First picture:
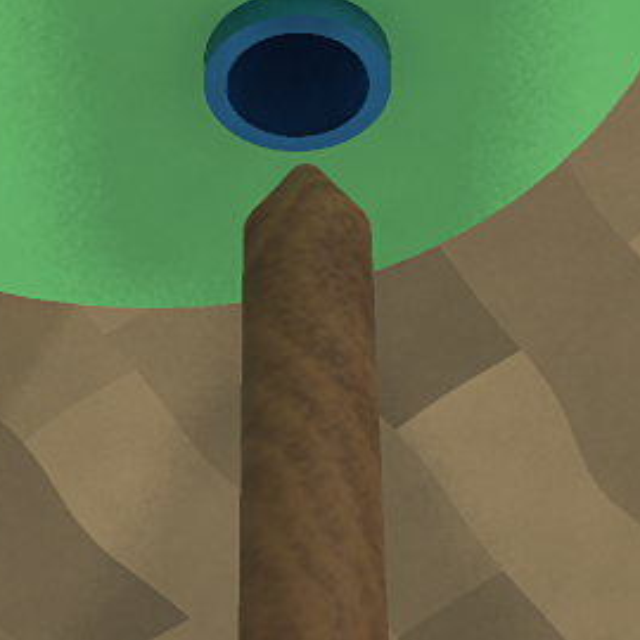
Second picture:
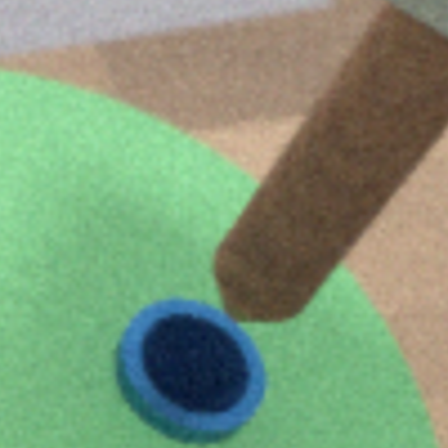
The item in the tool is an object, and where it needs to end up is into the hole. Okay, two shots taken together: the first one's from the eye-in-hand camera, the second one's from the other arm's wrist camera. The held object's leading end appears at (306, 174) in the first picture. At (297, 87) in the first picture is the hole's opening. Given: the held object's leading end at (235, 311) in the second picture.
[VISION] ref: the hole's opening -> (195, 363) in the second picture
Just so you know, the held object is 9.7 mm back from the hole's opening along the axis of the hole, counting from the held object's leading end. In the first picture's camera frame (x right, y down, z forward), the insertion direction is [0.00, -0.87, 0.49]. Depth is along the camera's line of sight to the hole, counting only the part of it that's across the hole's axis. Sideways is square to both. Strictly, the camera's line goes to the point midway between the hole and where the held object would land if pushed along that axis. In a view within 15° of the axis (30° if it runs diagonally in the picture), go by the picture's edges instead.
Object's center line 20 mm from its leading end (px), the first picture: (309, 371)
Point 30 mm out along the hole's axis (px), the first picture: (301, 373)
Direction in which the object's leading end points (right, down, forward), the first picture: [0.00, -0.87, 0.49]
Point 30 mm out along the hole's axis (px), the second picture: (319, 195)
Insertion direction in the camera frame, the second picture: [-0.35, 0.50, 0.80]
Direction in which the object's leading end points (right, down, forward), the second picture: [-0.35, 0.50, 0.80]
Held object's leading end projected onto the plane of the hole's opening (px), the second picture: (199, 360)
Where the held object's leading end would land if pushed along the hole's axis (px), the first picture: (304, 89)
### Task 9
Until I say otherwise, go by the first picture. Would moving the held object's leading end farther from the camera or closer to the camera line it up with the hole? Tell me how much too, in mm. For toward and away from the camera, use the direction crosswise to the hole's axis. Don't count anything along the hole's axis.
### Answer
0.3 mm closer
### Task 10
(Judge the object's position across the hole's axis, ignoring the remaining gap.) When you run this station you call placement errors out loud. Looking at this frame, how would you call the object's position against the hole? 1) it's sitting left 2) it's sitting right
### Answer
2
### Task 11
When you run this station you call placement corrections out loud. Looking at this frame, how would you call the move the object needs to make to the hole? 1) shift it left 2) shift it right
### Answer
1
